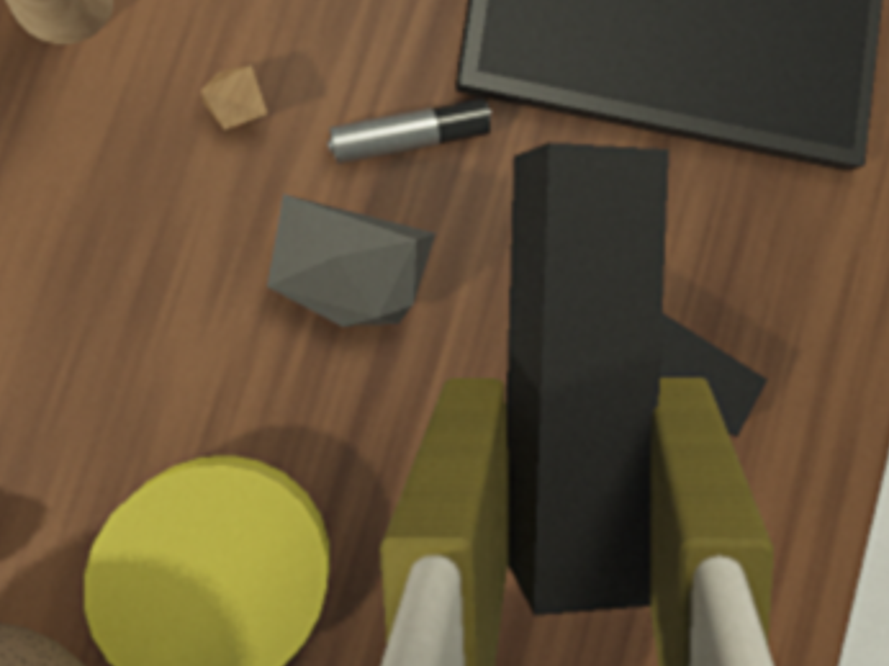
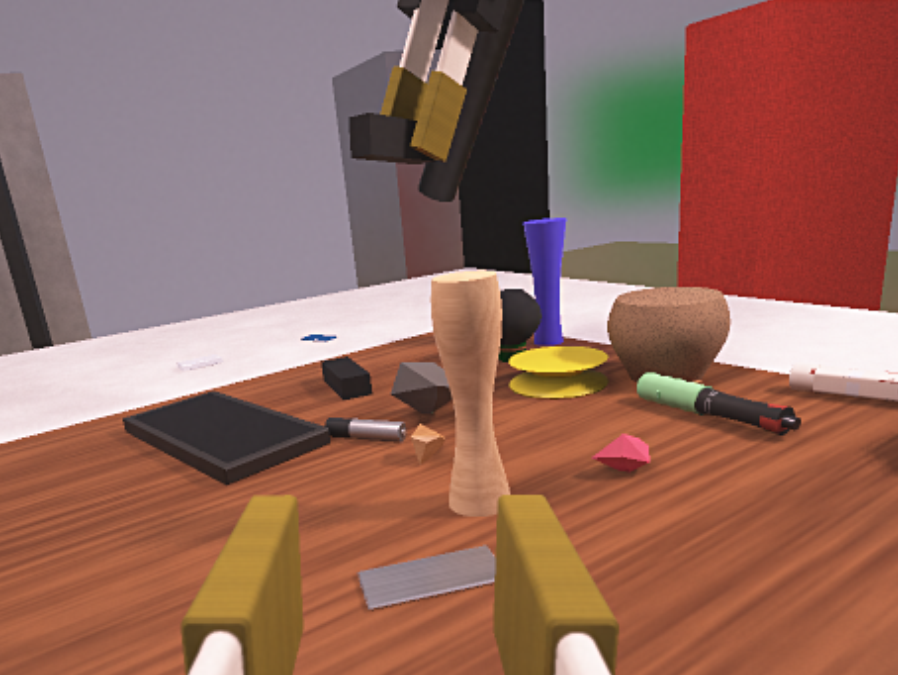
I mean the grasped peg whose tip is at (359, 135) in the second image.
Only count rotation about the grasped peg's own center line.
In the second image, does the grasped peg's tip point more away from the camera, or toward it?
Toward
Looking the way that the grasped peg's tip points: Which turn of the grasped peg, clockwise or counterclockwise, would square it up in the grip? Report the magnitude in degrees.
16 deg counterclockwise
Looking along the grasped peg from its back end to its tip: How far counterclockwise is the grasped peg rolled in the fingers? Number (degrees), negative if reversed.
-16
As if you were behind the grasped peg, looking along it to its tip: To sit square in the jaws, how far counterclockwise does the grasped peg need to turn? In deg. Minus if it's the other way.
16
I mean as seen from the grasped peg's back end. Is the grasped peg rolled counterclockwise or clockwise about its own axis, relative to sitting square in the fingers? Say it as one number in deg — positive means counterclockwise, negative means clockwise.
-16
